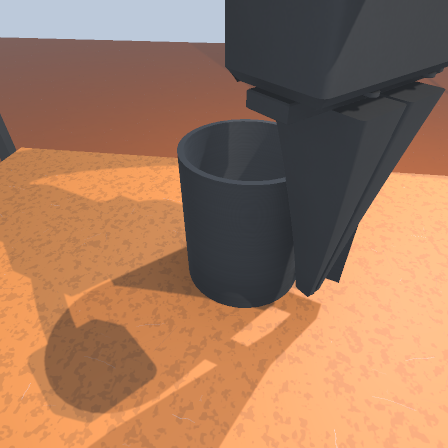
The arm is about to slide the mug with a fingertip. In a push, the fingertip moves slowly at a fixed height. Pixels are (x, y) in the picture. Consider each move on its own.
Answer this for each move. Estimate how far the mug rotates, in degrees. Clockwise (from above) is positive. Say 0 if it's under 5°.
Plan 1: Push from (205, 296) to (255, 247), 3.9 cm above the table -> -7
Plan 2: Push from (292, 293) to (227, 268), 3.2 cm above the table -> 31
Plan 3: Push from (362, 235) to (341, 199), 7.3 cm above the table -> -16
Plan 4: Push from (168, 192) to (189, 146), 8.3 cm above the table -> 28
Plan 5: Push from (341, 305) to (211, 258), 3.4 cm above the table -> 40
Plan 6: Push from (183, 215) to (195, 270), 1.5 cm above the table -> -42
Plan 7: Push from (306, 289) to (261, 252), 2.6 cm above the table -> 0
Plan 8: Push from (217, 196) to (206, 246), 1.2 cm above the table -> -38
